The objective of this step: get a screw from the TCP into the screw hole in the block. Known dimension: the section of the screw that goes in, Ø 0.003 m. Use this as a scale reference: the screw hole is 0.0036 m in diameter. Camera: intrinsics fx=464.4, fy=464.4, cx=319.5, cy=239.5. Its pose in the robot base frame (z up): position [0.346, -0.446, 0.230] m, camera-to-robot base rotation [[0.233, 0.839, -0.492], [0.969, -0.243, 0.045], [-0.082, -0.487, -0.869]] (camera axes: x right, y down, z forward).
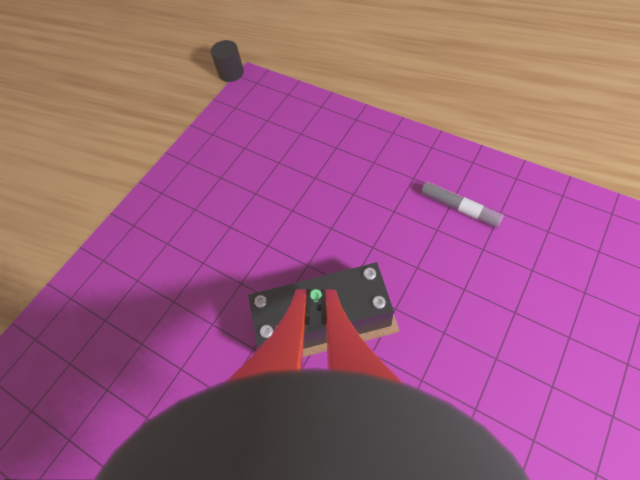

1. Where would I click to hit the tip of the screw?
(315, 298)
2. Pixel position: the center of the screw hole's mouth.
(319, 307)
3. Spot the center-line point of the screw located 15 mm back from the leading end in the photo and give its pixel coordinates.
(315, 296)
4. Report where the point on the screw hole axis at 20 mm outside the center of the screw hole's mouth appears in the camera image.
(316, 290)
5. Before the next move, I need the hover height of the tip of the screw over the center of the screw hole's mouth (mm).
3 mm
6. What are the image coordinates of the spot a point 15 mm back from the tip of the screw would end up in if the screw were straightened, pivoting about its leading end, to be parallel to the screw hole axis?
(312, 285)
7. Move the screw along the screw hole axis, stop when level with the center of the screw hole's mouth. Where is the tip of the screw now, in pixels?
(316, 301)
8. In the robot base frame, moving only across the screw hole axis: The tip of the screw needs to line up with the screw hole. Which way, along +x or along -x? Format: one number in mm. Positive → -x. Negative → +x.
-4
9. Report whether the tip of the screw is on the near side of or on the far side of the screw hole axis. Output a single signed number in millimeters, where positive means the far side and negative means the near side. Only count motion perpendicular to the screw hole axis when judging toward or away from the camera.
4
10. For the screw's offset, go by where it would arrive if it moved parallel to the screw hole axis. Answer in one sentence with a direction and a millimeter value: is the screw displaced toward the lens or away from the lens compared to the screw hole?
It is displaced 4 mm away from the lens.
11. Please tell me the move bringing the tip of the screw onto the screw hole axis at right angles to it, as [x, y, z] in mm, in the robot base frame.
[3.6, 0.9, 0.0]
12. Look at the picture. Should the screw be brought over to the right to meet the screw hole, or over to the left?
right
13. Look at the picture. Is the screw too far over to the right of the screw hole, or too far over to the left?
left
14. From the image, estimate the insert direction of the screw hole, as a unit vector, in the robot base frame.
[0.00, 0.00, -1.00]
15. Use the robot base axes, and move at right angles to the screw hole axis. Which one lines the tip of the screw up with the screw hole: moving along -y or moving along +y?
+y
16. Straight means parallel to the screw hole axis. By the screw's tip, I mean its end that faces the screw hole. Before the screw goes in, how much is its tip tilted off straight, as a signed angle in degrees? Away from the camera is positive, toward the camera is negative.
+19.6°
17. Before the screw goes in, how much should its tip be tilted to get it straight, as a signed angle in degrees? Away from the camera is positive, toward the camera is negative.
-19.6°
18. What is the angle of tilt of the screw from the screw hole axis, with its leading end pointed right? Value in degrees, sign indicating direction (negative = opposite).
-0.9
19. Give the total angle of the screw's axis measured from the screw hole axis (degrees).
19.6°
